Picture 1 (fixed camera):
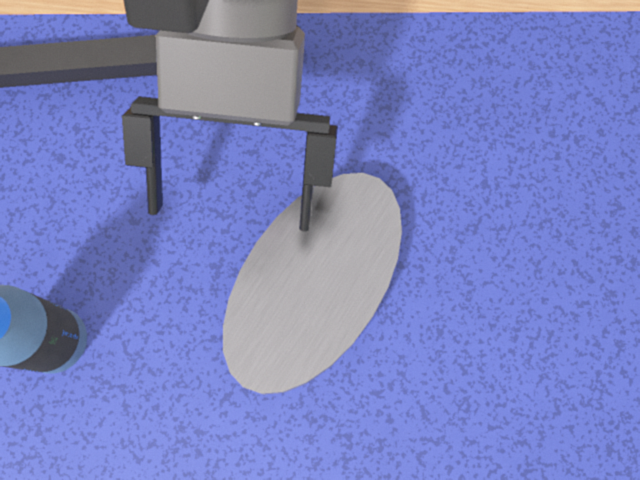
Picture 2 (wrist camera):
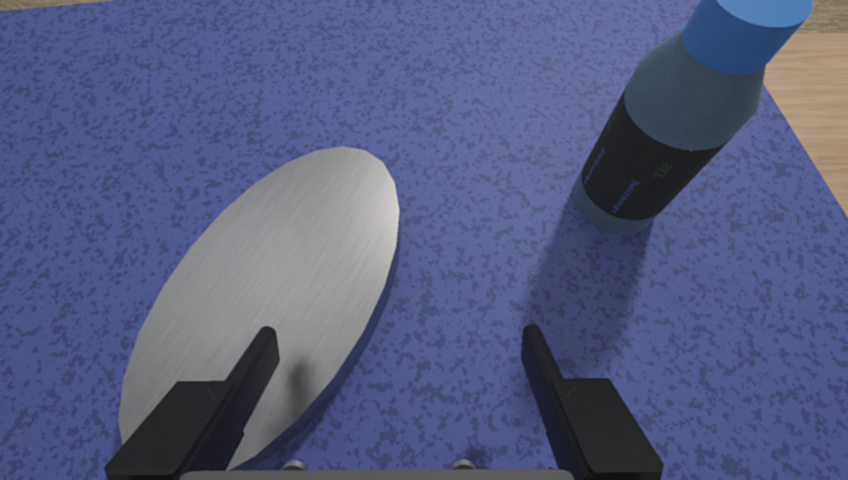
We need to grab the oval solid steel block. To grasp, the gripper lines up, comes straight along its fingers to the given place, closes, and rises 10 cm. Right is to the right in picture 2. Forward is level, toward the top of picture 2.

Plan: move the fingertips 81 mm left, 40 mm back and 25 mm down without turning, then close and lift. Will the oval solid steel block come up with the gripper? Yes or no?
No

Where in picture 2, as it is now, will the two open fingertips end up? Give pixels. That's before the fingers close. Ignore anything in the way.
[69, 466] and [303, 465]
